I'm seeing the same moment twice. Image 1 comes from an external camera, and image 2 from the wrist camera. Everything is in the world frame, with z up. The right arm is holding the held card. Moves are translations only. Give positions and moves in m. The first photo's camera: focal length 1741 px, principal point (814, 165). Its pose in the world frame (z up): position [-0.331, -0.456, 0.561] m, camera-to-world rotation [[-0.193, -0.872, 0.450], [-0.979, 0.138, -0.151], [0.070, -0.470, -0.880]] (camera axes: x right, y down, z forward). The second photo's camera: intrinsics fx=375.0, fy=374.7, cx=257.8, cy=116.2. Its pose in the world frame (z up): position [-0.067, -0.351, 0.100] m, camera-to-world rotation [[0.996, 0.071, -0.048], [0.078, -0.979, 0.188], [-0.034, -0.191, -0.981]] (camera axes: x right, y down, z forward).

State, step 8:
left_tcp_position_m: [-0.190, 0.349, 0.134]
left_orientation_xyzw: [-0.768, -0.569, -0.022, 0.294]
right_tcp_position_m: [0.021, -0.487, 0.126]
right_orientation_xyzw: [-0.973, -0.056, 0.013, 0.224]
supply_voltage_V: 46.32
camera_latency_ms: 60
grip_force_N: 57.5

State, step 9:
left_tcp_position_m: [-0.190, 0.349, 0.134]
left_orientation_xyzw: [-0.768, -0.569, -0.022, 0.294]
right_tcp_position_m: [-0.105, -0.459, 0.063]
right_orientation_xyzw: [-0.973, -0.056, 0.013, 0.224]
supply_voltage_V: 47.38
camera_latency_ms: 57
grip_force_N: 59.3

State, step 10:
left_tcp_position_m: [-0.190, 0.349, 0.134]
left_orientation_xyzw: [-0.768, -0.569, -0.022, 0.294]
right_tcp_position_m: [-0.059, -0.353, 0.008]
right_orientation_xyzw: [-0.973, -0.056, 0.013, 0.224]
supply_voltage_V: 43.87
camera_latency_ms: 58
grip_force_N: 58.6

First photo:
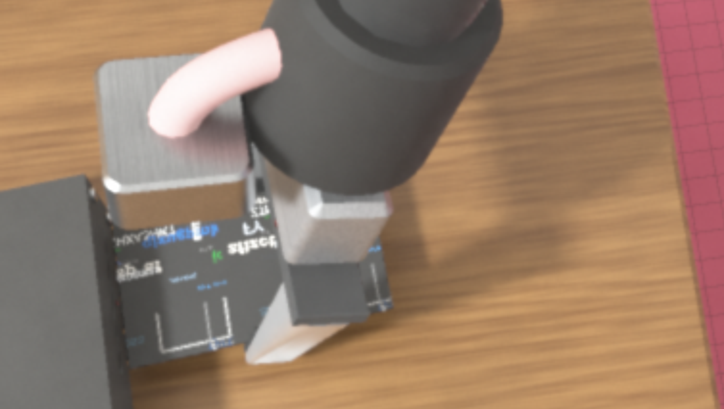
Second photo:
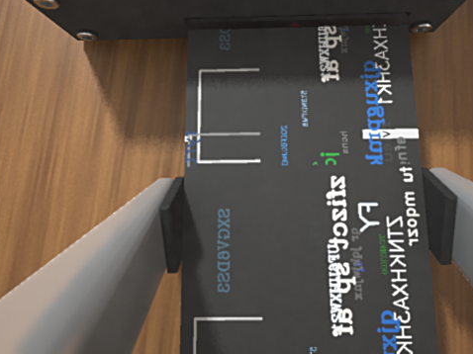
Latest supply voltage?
43.87 V
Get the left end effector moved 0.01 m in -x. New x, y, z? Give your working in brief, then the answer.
Now at [-0.190, 0.349, 0.134]
Move by [-0.010, 0.000, 0.000]
x: -0.190 - 0.010 = -0.200
y: 0.349 + 0.000 = 0.349
z: 0.134 + 0.000 = 0.134
=> [-0.200, 0.349, 0.134]
